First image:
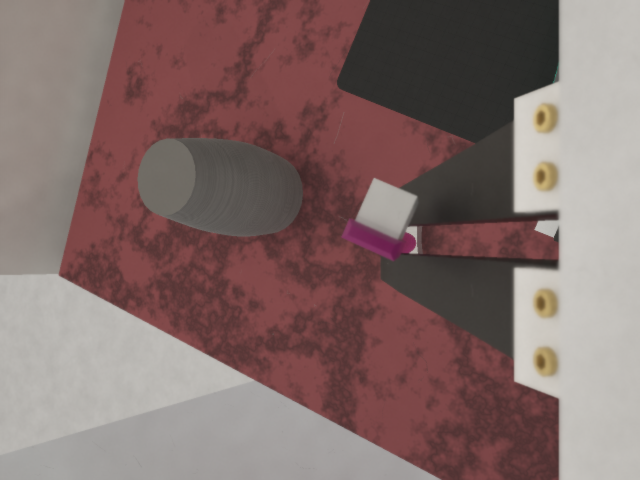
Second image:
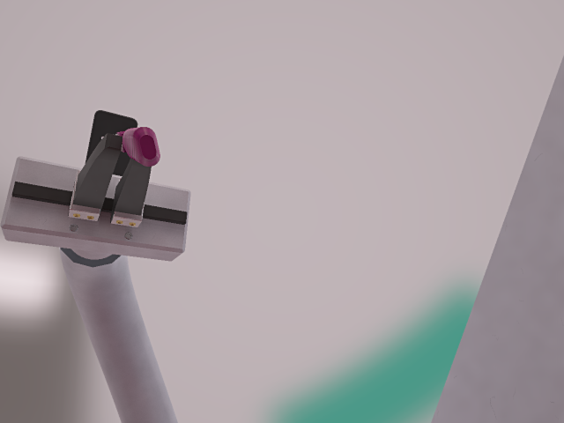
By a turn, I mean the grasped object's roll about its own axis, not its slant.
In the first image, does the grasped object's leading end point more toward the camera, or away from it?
Away
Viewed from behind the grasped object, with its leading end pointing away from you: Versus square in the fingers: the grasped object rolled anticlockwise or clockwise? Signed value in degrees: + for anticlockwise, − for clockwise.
-24
